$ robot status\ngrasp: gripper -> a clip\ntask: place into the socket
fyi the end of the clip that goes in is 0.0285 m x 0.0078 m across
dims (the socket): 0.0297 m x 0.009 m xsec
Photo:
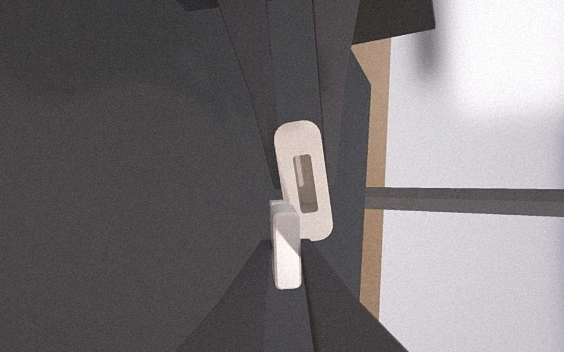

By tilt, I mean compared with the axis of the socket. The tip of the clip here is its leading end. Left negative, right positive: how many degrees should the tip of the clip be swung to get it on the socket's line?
11.4°
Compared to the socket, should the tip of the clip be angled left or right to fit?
Right.
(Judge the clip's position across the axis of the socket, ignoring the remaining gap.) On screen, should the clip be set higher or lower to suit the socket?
higher
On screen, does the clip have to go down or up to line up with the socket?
Up
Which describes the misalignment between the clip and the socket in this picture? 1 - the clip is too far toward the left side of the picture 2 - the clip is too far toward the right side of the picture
1
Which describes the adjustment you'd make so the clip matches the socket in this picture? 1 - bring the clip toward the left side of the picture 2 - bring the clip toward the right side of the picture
2
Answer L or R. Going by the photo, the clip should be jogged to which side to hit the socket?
R
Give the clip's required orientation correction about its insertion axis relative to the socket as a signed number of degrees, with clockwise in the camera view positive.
-7.0°
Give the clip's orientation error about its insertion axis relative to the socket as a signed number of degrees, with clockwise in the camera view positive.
7.0°
